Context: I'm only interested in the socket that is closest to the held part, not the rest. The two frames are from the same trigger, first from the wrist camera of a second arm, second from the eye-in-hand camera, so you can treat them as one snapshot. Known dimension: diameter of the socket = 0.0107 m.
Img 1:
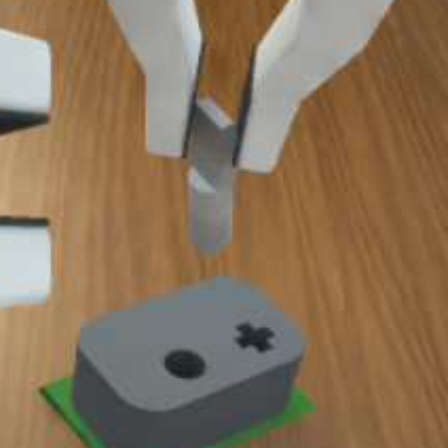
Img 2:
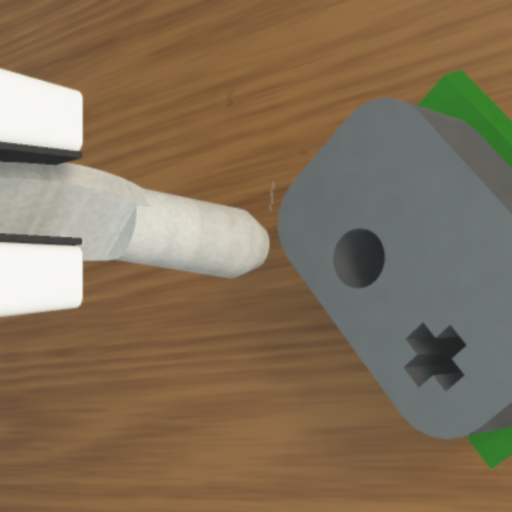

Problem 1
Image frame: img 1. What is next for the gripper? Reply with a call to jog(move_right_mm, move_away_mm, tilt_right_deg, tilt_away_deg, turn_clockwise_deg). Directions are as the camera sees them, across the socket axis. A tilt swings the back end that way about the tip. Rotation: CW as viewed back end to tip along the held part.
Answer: jog(0.2, -4.3, 6, 15, 0)

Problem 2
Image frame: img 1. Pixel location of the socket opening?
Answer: (185, 364)

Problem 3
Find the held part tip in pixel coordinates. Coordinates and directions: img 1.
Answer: (208, 244)

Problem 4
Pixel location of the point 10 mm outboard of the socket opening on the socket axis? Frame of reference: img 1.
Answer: (191, 334)

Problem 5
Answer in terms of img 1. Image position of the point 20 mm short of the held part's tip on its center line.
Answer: (211, 185)

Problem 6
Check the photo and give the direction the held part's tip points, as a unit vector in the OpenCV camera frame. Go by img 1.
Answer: [0.02, 0.58, 0.81]

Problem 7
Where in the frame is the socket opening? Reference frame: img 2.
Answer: (358, 258)

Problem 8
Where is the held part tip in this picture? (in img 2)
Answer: (256, 247)

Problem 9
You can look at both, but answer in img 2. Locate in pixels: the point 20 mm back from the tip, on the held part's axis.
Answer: (138, 225)

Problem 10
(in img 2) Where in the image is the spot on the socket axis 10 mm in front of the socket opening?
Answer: (326, 255)

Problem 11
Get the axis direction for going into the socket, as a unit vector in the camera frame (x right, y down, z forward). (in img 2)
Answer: [0.70, 0.00, 0.71]

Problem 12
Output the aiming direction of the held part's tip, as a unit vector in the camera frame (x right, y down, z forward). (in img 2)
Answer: [0.85, 0.11, 0.51]

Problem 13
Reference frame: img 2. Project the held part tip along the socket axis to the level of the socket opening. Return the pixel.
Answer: (380, 257)

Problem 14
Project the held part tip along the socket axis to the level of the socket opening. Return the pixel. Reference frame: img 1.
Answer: (186, 352)

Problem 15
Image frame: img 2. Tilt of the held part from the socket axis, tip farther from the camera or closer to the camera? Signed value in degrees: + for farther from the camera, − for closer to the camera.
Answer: -15
